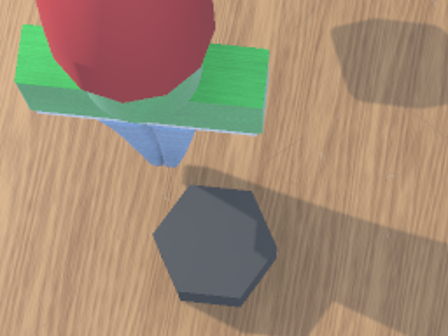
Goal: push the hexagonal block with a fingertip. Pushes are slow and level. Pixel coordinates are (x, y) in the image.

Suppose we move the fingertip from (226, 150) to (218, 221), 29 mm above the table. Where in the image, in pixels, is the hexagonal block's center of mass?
(215, 246)

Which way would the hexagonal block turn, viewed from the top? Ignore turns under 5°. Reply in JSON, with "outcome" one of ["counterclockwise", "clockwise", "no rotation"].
{"outcome": "no rotation"}
